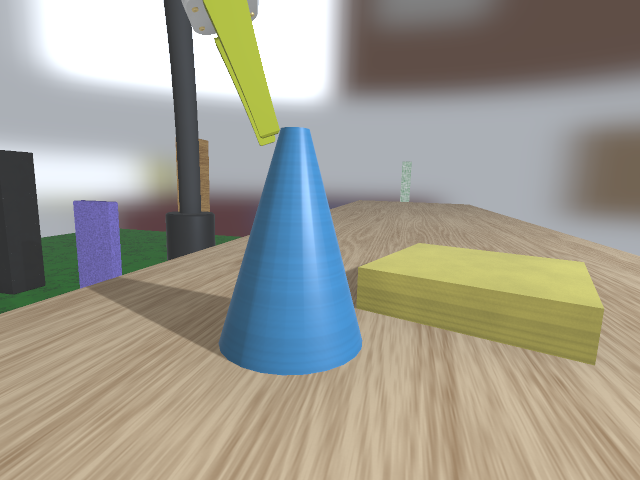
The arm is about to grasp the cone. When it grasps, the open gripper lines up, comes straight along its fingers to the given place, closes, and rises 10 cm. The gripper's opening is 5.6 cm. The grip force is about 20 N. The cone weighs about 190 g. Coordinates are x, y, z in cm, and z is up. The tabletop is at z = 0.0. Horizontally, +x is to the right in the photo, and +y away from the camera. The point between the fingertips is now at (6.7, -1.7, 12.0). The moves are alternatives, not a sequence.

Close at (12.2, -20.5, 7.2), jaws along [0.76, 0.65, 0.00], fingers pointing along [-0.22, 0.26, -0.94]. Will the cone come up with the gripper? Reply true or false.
false

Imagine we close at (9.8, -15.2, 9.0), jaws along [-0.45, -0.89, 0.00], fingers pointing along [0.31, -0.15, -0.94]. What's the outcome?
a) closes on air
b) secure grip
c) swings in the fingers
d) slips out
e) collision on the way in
b

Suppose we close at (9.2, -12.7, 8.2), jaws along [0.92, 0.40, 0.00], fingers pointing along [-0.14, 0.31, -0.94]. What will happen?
It slips out as the fingers close.
